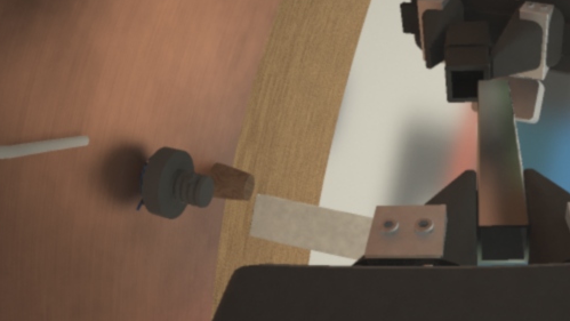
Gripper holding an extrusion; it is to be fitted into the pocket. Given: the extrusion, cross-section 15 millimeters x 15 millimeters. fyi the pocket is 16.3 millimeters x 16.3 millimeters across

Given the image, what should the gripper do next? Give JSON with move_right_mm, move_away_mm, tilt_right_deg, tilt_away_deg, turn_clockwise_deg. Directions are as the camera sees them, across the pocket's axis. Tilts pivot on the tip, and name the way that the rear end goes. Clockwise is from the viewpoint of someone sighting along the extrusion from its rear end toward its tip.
{"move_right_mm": -12.5, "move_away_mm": 0.6, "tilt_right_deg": 0, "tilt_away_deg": 8, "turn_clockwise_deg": 0}
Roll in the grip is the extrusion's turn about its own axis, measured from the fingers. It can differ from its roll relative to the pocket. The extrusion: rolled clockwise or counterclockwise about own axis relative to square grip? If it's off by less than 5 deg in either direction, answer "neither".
neither
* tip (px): (493, 94)
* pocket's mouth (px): (467, 84)
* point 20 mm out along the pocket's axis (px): (467, 106)
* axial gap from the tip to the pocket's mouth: 11.1 mm
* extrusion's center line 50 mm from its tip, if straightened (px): (498, 162)
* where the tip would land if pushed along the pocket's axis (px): (492, 82)
